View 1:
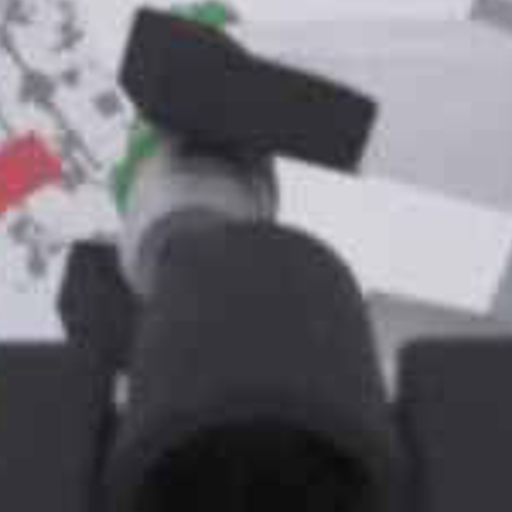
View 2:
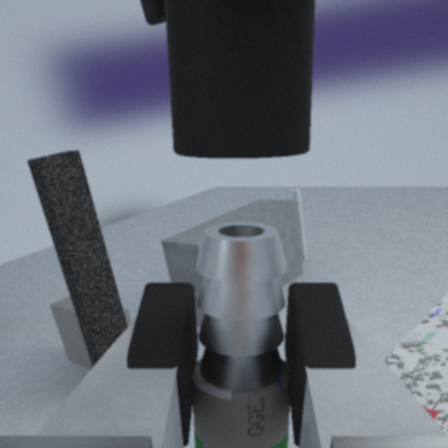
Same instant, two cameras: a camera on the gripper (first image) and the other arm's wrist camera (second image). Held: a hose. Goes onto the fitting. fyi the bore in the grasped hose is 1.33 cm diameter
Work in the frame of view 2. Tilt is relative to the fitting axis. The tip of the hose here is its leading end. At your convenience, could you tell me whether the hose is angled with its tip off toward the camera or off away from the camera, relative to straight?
Toward
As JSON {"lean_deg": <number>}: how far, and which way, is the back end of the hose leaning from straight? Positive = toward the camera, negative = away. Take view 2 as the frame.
{"lean_deg": -2}
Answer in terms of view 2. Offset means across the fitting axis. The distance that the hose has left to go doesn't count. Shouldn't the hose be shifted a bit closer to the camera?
No
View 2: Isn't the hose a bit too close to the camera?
Yes
